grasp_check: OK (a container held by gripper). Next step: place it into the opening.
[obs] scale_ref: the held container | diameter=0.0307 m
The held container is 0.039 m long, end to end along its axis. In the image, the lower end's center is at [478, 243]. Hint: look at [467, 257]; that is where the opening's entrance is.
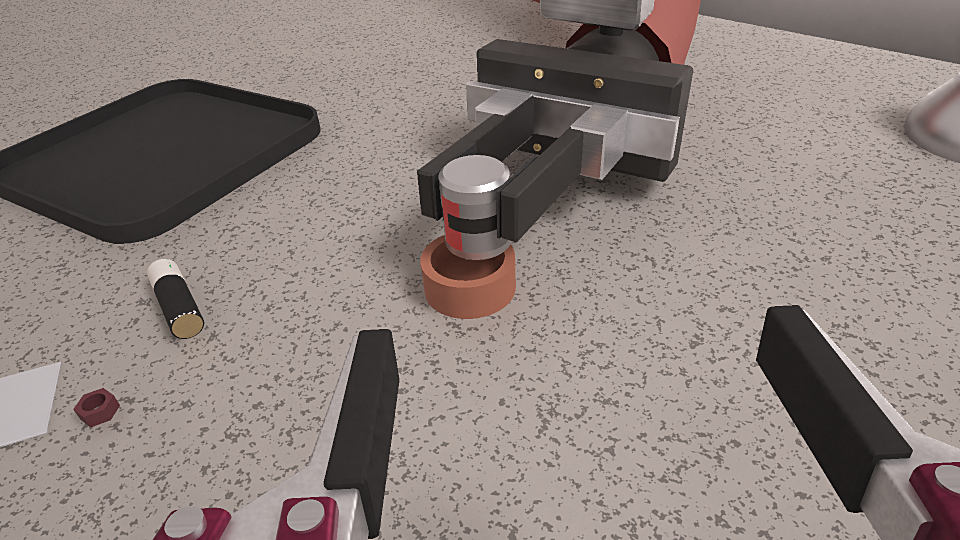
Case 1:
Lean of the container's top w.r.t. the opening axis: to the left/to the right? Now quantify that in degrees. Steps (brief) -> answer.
Lower end at [478, 243]
30 mm back along its center line: [474, 187]
If it were straight, that would be at [474, 187]
The difference has a component of 0.0 px to the left
At about 2.29 px/mm, that's 0.0 / 2.29 = 0.0 mm
Its top leans asin(0.0 / 30) = 0° that way
=> 0°
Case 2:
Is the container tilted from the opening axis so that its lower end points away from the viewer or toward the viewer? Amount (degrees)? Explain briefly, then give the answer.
If it were straight, the container would be seen about 54° from end-on
It's seen about 54° from end-on
Its top leans 54 - 54 = 0°
=> 0°
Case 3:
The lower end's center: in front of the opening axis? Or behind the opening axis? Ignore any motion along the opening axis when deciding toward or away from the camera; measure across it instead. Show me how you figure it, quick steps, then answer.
Lower end at [478, 243], opening at [467, 257]
Gap along the axis ≈ 3.7 mm
Pushed straight in, it lands at [479, 249]
Its miss has a component of 6.7 px away from the viewer
Scale that way ≈ 1.29 px/mm
Offset = 6.7 / 1.29 = 5.2 mm
=> behind
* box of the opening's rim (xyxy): [430, 235, 504, 280]
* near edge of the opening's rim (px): [469, 280]
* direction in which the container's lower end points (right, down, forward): [0.05, 0.78, 0.62]
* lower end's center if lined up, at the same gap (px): [467, 250]
